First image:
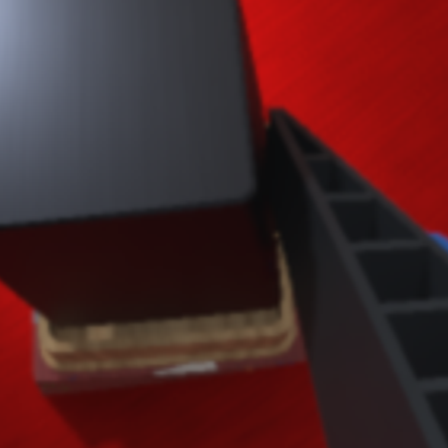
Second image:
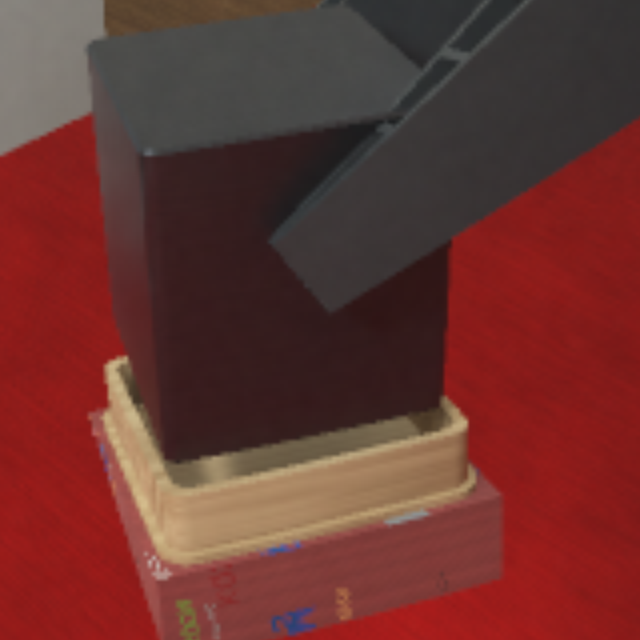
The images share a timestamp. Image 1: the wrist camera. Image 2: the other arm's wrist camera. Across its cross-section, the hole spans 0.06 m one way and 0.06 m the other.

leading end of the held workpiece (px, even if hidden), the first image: (160, 212)
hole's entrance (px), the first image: (158, 226)
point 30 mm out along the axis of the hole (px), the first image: (151, 179)
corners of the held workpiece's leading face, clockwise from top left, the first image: (57, 130), (260, 102), (281, 306), (53, 327)
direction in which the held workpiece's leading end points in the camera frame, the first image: [0.24, 0.50, 0.83]
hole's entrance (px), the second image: (275, 394)
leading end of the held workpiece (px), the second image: (269, 359)
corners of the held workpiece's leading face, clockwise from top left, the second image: (115, 314), (349, 272), (442, 407), (169, 465)
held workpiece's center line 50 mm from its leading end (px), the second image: (261, 150)
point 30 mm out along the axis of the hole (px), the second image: (267, 267)
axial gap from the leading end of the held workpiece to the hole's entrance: 8 mm
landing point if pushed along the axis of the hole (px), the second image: (271, 392)
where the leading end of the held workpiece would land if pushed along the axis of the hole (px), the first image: (162, 224)

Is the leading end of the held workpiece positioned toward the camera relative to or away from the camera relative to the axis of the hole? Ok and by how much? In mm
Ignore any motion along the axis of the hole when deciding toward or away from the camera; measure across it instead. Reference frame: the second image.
away, 1 mm

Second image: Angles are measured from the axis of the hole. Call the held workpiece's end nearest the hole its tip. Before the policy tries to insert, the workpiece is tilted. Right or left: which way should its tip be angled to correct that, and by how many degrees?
Right, 2 degrees

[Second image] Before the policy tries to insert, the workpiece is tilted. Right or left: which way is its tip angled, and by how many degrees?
Left, 2 degrees

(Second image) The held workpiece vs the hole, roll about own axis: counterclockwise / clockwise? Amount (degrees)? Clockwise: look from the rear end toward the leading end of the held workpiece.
clockwise, 2°

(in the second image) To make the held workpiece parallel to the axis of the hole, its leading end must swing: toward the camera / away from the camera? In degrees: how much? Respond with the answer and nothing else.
toward, 8°

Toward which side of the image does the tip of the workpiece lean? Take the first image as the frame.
Right

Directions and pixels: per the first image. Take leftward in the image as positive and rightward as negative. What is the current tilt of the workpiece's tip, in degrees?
-9°
